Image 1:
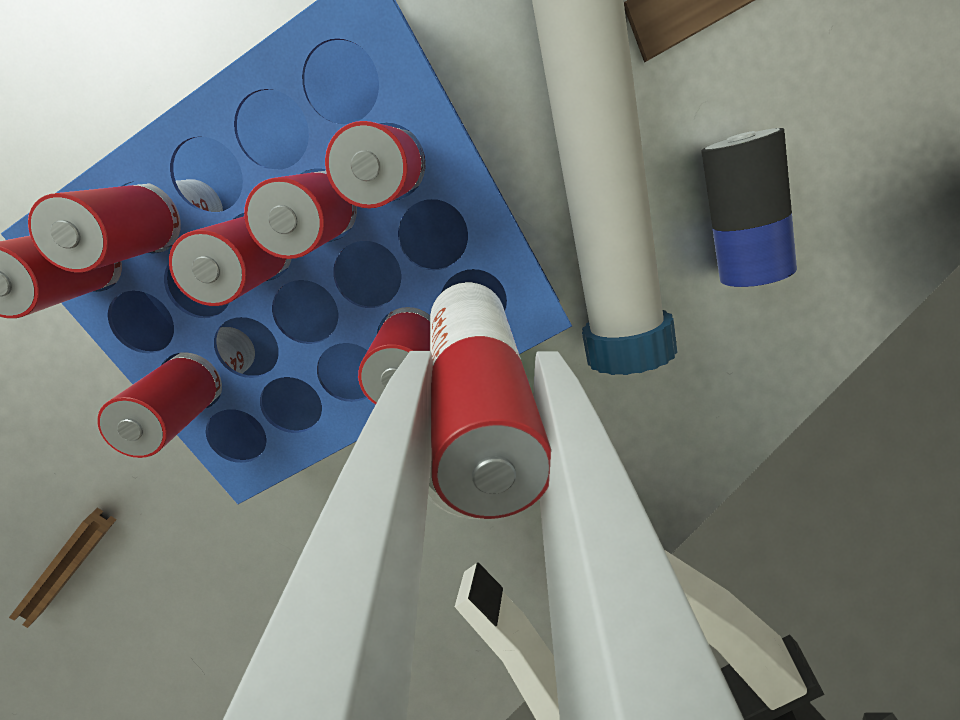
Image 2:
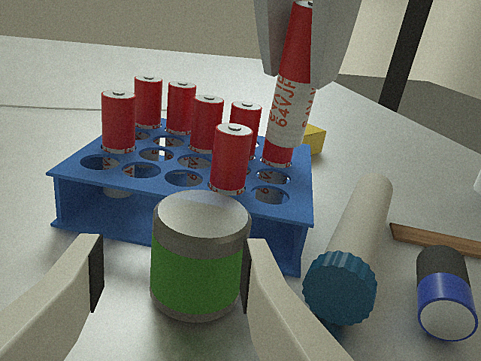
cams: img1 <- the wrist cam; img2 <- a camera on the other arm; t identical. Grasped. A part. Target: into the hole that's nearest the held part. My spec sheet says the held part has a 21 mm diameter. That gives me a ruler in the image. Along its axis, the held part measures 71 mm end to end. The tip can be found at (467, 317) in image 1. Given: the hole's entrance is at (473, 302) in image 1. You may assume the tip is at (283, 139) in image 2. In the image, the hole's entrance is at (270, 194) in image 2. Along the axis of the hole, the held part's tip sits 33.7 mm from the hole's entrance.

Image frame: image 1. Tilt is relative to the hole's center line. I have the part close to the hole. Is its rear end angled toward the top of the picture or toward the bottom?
Bottom
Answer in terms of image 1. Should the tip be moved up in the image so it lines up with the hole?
no
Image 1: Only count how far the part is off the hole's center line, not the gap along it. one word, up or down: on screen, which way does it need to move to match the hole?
down
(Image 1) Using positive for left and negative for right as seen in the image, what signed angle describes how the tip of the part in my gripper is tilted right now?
5°
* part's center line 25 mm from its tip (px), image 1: (474, 356)
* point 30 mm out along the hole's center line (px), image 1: (471, 329)
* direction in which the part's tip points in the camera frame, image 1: [-0.07, -0.44, 0.89]
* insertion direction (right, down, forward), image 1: [0.02, -0.36, 0.93]
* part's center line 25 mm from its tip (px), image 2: (293, 97)
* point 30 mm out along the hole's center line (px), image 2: (279, 147)
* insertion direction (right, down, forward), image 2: [-0.14, 0.89, 0.44]
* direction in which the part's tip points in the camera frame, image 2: [-0.15, 0.82, 0.55]
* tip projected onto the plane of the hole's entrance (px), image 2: (273, 191)
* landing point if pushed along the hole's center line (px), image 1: (470, 289)
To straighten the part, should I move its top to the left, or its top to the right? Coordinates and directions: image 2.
Top to the left
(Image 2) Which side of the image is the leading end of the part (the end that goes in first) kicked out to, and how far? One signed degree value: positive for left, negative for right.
2°
